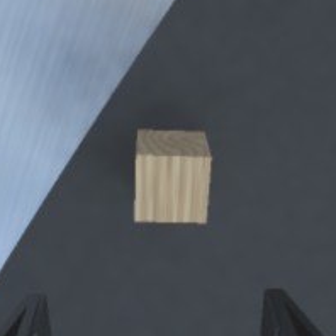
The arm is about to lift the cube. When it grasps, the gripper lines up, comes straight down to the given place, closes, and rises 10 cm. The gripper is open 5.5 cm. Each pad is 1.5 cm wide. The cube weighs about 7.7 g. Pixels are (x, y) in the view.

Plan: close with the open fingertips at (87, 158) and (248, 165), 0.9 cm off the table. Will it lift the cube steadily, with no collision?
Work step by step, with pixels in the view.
Way in: clear.
The fingers overlap it by 1.4 cm from their tips.
Width at the pads: 2.3 cm
Once gripped, the pads press on it head-on.
Weight: about 7.7 g
Center of mass: (170, 175), 0.4 cm horizontally from the middle of where it's gripped
The pads can hold that.
Answer: Yes
